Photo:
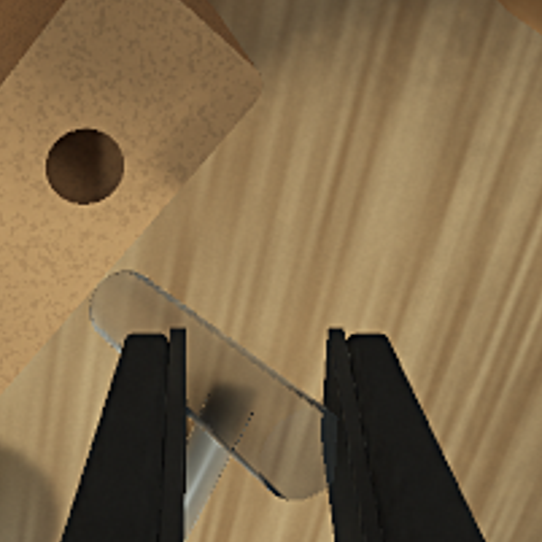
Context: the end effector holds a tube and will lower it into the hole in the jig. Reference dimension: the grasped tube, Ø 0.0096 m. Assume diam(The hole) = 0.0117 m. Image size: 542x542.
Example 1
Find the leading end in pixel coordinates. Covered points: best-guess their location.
[122, 305]

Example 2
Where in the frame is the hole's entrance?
[85, 167]

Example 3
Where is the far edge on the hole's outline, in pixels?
[96, 202]

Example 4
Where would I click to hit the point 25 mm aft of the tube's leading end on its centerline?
[199, 368]

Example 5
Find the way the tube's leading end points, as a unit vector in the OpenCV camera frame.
[-0.40, -0.43, 0.81]

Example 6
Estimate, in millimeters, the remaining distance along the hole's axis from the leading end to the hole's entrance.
32.4 mm

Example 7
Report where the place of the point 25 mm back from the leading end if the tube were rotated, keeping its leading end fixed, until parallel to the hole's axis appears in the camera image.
[156, 414]

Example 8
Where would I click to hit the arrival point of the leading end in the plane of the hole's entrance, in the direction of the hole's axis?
[87, 197]

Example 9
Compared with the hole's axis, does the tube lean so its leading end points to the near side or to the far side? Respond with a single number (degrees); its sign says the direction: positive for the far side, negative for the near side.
8

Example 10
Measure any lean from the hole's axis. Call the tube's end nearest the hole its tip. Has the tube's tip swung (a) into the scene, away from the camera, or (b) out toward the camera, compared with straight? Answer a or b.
a

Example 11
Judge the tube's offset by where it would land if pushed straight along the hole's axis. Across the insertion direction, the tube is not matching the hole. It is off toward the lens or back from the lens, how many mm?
Back from the lens, 4.7 mm.

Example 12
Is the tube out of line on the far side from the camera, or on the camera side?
On the far side from the camera, 4.7 mm.

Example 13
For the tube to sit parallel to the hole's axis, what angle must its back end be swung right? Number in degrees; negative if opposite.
-14

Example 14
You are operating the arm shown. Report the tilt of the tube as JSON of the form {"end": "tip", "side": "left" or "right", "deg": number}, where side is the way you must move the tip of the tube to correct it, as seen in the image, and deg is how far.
{"end": "tip", "side": "right", "deg": 14}

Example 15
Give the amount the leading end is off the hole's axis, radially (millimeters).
4.8 mm
